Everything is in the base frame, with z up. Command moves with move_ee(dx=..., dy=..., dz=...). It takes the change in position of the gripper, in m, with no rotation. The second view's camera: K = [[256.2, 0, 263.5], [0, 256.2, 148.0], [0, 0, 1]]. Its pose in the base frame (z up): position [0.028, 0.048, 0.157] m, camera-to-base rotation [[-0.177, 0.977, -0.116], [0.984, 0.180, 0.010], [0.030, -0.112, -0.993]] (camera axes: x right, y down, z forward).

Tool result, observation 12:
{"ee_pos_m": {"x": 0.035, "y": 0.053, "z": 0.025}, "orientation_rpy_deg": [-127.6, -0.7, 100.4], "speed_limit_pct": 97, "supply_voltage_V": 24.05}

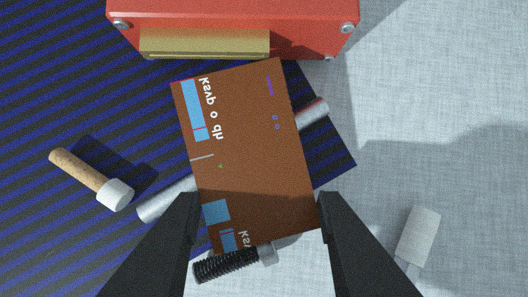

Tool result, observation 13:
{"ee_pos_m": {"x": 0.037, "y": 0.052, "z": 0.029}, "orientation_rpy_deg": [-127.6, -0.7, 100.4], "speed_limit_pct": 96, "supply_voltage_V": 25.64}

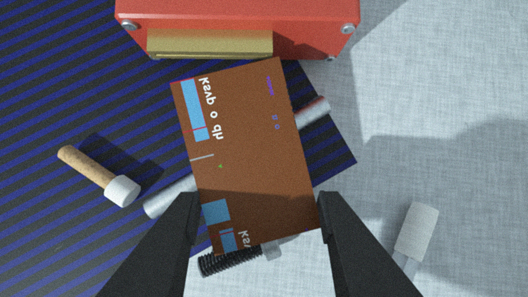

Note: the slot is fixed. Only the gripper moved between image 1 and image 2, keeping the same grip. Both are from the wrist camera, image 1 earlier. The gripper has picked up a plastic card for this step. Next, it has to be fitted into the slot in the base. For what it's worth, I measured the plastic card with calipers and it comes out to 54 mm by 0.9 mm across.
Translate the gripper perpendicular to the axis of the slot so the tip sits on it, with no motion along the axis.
move_ee(dx=0.001, dy=-0.007, dz=-0.003)

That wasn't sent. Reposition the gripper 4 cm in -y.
move_ee(dx=0.000, dy=-0.040, dz=0.000)
